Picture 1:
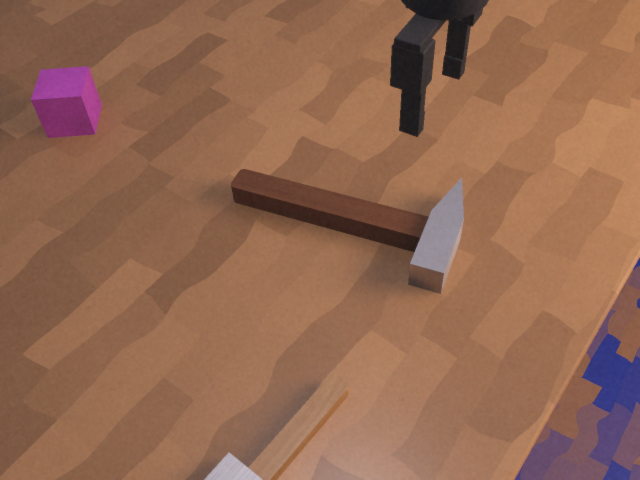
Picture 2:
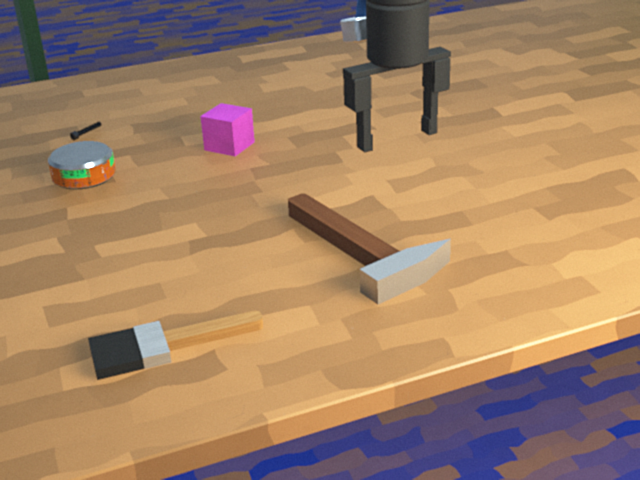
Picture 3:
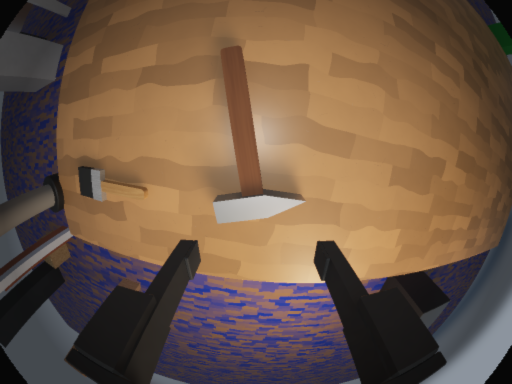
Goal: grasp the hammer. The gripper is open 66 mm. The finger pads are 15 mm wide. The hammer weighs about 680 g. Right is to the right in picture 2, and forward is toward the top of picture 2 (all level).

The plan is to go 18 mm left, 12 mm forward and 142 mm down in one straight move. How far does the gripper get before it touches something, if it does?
All the way
